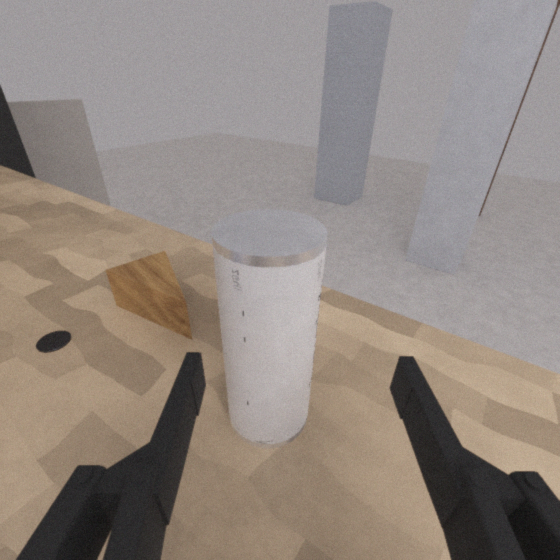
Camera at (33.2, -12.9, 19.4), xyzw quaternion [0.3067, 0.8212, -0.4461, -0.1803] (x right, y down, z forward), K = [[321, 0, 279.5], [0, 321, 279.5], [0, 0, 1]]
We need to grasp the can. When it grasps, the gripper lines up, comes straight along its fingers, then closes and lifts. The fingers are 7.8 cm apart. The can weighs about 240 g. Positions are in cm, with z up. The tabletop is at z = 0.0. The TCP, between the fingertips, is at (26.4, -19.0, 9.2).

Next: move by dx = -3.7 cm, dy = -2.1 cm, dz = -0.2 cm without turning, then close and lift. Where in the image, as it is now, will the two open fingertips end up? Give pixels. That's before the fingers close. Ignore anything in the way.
(246, 311) and (396, 314)

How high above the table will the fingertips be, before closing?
9.0 cm

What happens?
A finger hits the can on the way in.

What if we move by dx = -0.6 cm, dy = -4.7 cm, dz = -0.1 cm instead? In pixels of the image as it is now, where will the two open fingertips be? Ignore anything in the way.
(166, 311) and (318, 314)

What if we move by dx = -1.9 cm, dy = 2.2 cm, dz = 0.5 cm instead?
(274, 368) and (471, 371)

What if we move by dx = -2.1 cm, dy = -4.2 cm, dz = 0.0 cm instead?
(197, 302) and (345, 305)

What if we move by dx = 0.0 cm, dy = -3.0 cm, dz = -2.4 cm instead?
(178, 367) and (332, 370)

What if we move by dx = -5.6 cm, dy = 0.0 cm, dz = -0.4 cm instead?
(300, 320) and (450, 323)

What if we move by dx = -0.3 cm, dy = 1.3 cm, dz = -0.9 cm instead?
(230, 399) and (422, 402)

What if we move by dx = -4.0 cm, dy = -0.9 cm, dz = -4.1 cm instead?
(265, 374) and (402, 377)
